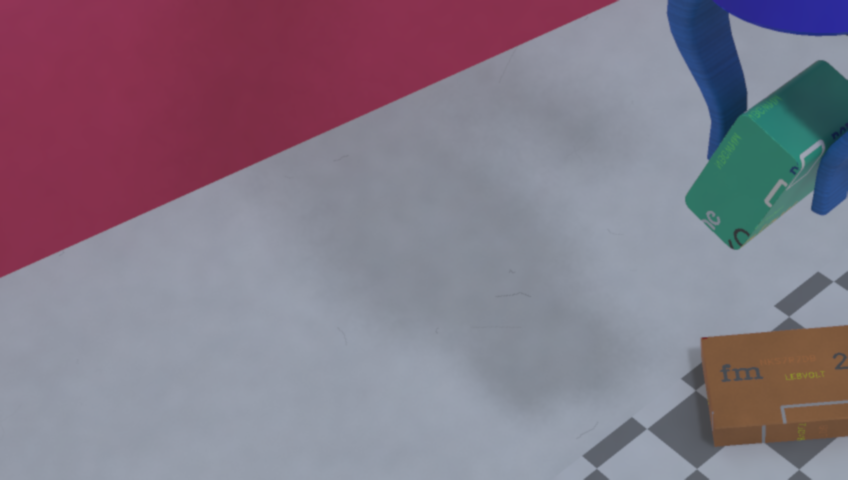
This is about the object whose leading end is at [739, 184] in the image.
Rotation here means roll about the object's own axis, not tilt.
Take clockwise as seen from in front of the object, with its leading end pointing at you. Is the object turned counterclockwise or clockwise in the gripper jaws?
Clockwise
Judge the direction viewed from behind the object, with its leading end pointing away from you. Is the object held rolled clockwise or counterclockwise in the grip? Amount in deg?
22° counterclockwise
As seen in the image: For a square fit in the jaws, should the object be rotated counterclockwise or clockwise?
Counterclockwise
